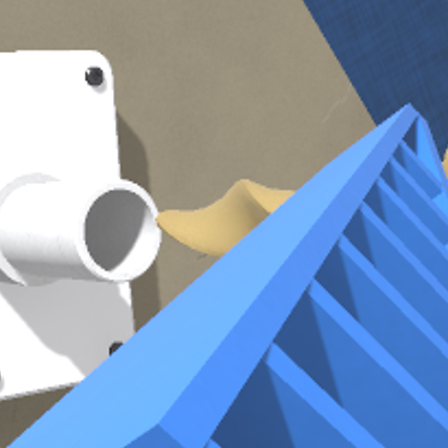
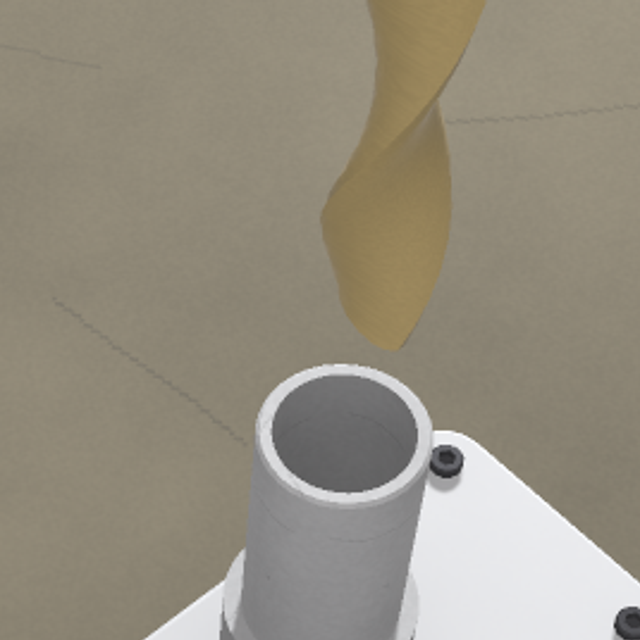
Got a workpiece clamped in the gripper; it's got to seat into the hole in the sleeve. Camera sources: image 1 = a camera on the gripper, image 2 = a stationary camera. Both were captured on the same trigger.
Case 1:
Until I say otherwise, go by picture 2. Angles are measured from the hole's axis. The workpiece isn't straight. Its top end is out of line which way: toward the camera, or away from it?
away

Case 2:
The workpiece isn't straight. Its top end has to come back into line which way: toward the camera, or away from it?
toward
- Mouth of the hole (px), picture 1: (120, 231)
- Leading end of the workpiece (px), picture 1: (186, 228)
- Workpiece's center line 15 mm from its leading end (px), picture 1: (238, 219)
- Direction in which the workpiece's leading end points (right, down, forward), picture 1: [-0.63, 0.13, 0.77]
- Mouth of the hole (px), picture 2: (344, 432)
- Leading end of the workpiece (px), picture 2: (372, 308)
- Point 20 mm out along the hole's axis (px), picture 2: (363, 297)
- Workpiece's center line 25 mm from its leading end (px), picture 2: (406, 77)
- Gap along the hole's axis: 18.5 mm
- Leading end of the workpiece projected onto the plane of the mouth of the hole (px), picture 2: (354, 433)
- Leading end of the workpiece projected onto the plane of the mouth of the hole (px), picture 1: (123, 227)

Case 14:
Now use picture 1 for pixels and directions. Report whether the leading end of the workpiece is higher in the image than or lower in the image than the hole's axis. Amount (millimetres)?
Higher, 0.7 mm
